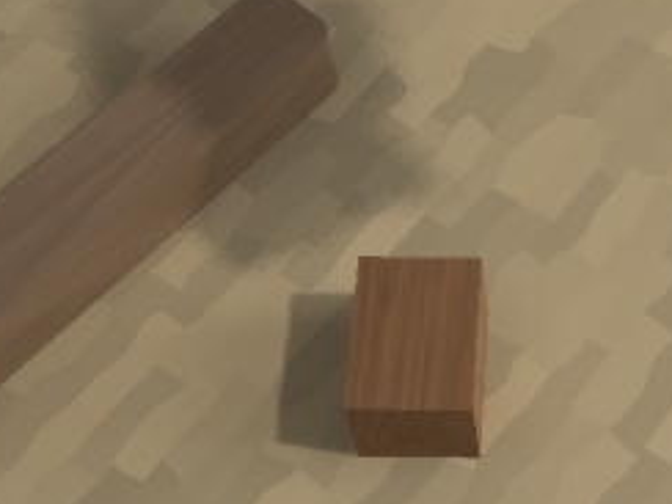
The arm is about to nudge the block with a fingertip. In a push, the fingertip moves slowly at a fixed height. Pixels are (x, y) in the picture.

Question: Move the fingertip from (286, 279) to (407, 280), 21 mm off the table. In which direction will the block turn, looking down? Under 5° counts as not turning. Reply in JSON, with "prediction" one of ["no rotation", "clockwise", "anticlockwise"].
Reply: {"prediction": "clockwise"}
